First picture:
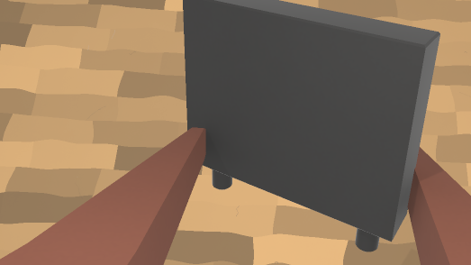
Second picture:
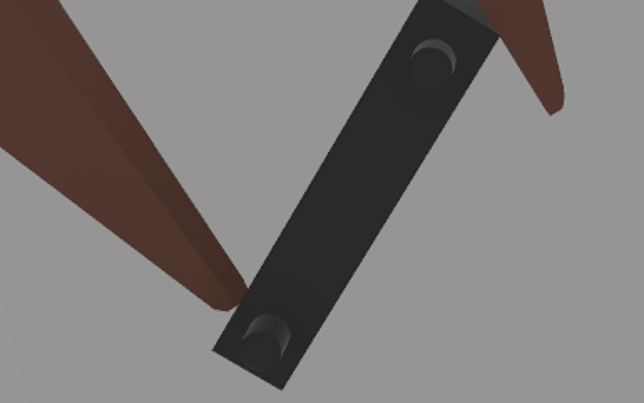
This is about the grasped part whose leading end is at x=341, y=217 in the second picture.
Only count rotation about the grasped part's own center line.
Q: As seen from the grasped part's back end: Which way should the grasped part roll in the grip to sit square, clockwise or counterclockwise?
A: Counterclockwise
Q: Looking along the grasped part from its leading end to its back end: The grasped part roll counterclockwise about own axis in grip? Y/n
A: Yes
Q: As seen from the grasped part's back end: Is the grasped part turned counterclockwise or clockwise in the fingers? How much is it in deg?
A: 26.5° clockwise
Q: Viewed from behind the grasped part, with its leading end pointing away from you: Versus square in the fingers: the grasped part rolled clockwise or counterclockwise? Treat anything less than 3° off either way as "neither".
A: Clockwise
